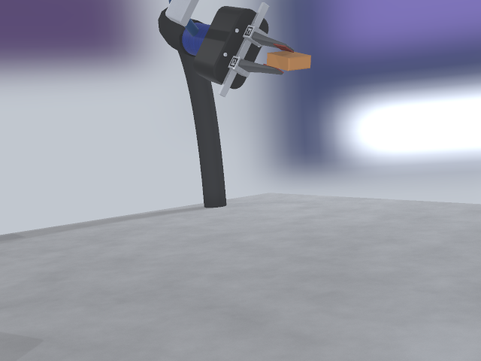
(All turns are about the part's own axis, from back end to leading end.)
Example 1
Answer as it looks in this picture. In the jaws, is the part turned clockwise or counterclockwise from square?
counterclockwise

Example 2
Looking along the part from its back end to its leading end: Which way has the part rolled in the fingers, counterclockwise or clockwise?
clockwise

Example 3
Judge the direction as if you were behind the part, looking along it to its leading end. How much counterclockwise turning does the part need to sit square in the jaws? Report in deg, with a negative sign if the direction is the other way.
+31

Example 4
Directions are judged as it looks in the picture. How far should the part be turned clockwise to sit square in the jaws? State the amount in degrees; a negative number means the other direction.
+31

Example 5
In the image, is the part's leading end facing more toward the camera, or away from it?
toward
